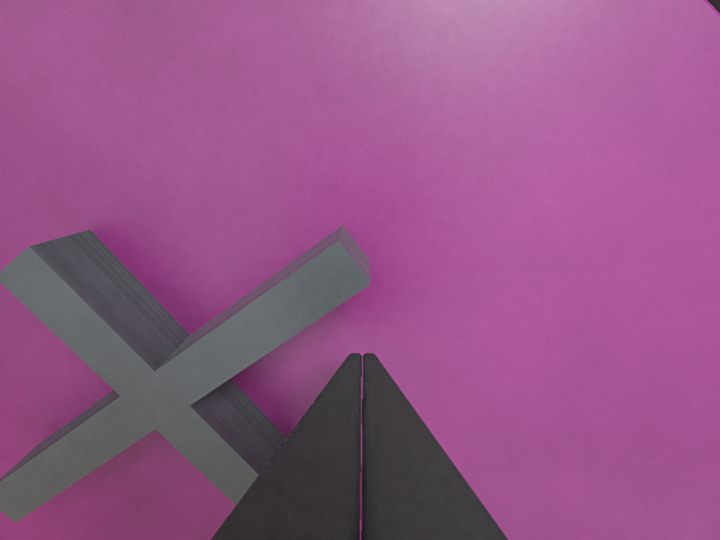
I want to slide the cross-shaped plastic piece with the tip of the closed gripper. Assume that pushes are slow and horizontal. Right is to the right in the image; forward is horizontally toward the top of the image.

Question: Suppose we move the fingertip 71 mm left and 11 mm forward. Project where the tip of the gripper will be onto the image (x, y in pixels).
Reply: [130, 328]

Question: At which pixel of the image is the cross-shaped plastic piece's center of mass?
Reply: [173, 378]

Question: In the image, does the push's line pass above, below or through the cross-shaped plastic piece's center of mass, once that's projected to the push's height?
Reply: Above it

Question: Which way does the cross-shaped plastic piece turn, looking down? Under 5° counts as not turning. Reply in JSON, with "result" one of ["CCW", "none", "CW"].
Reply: {"result": "CCW"}
